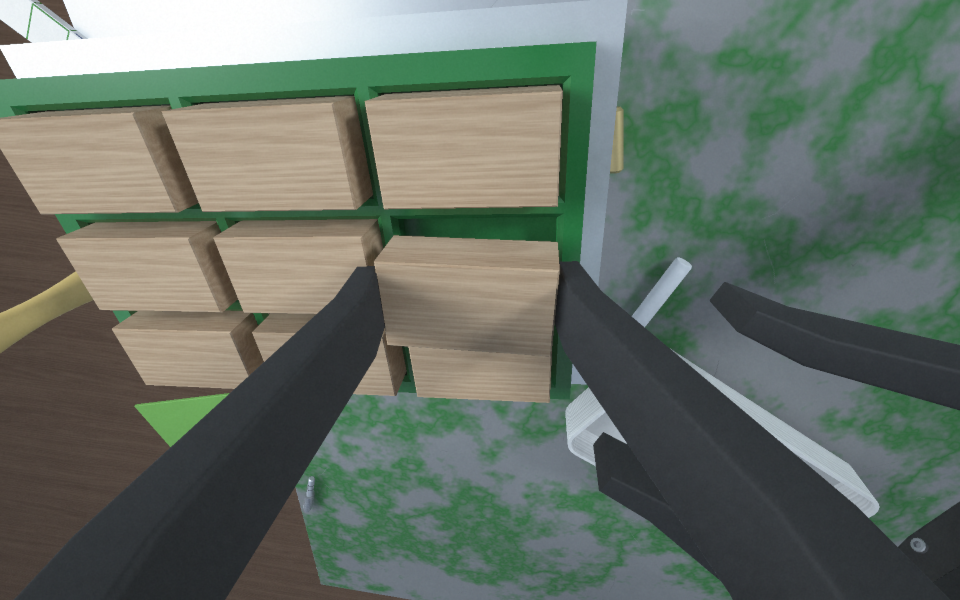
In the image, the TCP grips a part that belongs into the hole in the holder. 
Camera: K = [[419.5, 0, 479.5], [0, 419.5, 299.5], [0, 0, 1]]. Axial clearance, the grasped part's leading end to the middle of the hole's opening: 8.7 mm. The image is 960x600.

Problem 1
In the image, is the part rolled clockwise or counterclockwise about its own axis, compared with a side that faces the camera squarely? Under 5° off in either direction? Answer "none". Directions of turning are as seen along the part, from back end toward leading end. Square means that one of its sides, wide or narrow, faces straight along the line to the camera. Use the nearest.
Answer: Counterclockwise
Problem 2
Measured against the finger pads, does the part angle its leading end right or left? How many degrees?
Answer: 9° right
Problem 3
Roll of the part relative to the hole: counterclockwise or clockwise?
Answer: Clockwise
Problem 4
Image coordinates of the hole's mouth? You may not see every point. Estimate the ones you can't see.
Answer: [477, 263]
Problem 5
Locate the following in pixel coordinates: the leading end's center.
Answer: [474, 279]
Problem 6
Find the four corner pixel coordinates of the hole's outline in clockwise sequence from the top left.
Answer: [396, 220], [557, 219], [554, 302], [409, 300]
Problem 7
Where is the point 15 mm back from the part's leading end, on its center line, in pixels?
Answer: [468, 302]
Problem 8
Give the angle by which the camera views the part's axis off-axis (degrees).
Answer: 30
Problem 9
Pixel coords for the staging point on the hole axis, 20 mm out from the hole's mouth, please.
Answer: [470, 290]
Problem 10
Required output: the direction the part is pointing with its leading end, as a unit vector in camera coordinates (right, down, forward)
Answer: [0.13, -0.52, 0.84]
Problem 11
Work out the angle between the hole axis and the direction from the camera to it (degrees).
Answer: 27
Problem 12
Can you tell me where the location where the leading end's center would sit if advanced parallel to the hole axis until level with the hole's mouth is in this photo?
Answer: [477, 268]
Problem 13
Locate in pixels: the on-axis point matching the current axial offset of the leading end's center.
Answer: [474, 274]
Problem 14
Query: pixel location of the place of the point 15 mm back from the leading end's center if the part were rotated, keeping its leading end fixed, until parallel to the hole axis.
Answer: [469, 301]
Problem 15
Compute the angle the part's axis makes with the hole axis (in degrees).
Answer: 1
